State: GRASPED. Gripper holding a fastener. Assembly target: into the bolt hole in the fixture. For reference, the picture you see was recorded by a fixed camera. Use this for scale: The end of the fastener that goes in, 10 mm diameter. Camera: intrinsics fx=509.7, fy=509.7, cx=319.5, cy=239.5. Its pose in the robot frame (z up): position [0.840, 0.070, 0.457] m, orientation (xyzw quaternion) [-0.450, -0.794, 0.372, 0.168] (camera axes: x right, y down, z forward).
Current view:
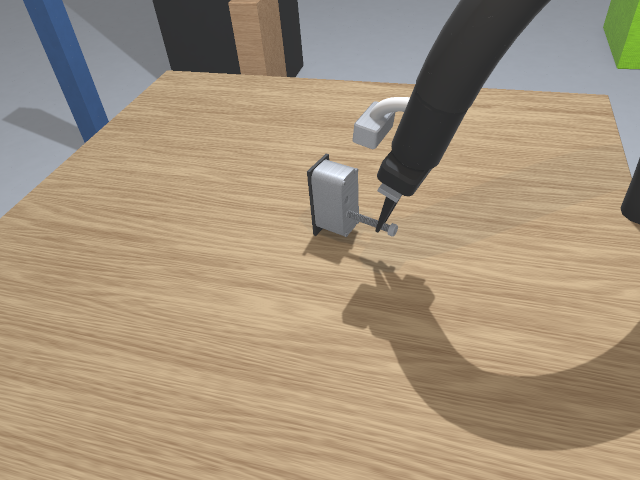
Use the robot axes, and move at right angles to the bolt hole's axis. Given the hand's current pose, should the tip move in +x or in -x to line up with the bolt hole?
-x
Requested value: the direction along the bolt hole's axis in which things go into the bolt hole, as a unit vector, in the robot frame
[0.00, -1.00, 0.00]
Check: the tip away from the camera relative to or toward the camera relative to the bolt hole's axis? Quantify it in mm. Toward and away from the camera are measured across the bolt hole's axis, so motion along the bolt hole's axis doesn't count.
Unclear from this view: somewhere between 3.0 mm toward and 10.0 mm away. A closer look or another angle would help.
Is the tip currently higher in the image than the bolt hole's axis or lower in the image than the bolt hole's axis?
lower
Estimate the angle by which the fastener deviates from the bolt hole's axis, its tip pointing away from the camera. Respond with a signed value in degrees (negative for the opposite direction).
-1
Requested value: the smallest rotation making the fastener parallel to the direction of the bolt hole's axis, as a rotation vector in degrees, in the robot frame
[2, 0, 0]
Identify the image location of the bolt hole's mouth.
(347, 200)
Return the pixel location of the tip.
(347, 213)
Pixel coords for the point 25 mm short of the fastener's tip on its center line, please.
(365, 219)
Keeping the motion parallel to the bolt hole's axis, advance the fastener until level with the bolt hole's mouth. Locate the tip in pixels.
(344, 212)
